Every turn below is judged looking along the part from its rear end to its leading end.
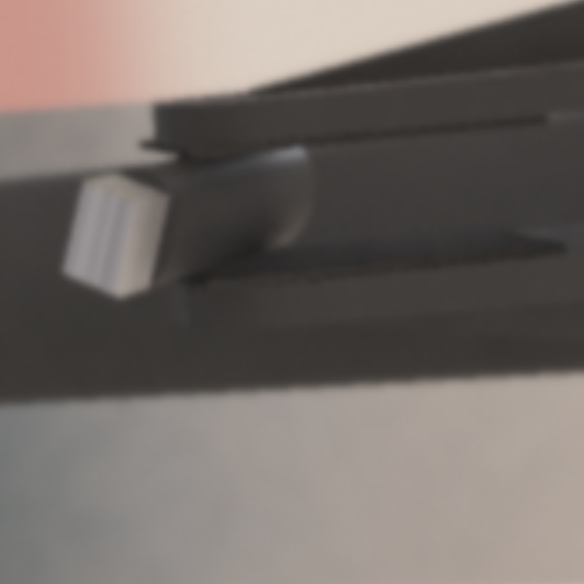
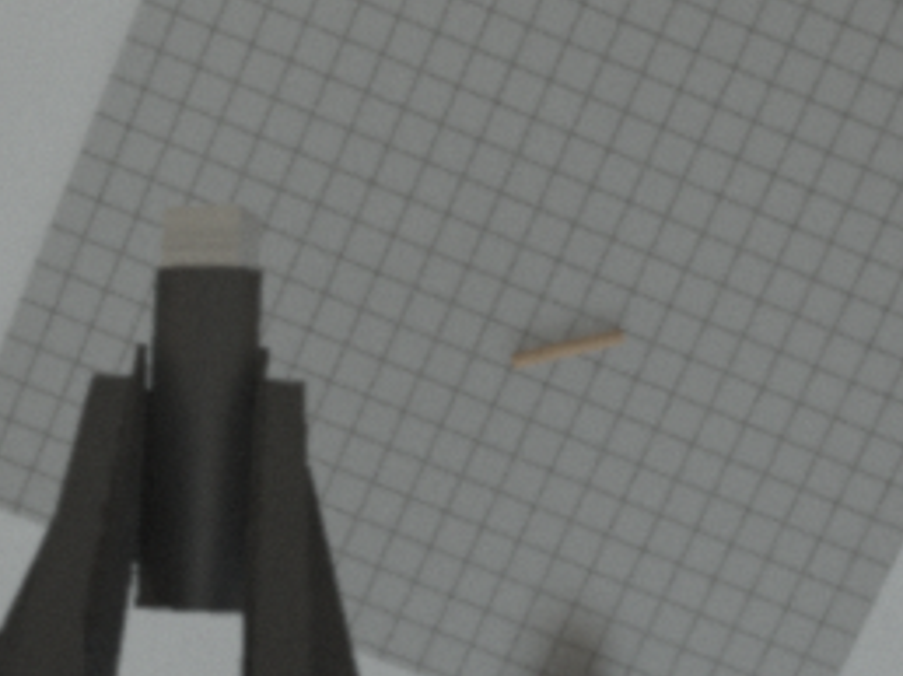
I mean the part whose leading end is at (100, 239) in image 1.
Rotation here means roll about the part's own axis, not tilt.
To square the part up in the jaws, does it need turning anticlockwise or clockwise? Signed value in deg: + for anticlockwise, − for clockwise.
-21
